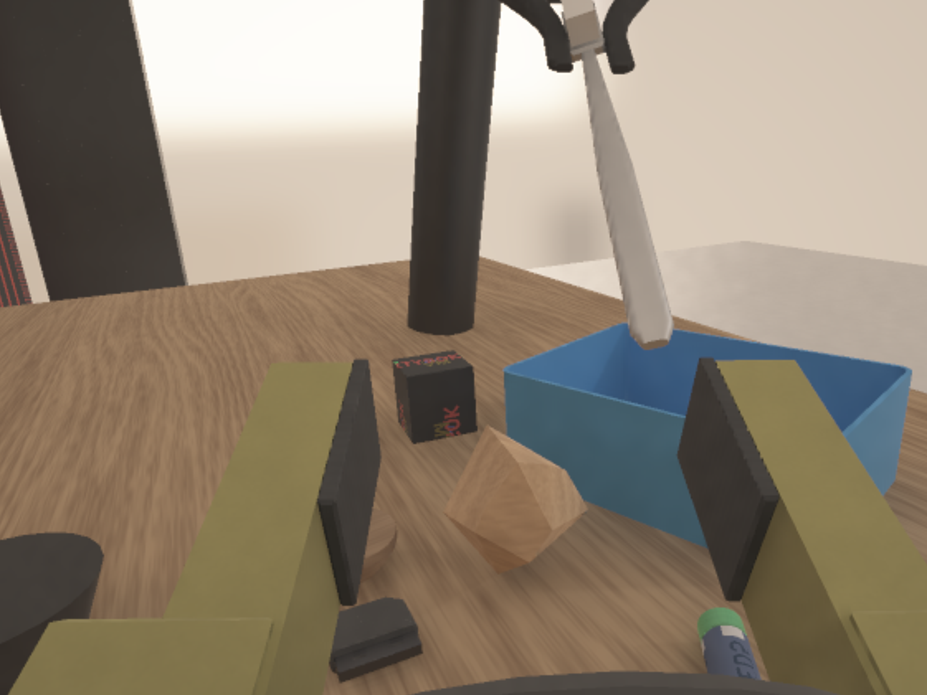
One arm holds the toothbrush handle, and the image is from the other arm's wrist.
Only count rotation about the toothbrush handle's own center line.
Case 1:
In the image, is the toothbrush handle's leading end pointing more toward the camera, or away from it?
Toward
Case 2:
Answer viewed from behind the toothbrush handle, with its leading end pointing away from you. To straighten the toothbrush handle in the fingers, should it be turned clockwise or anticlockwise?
Anticlockwise
